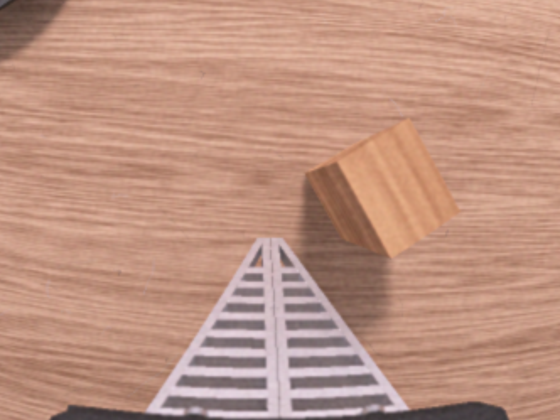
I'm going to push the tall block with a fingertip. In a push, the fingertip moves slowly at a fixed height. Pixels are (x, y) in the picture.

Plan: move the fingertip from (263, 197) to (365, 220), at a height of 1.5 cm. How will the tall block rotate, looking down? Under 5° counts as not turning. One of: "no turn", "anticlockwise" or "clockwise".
anticlockwise
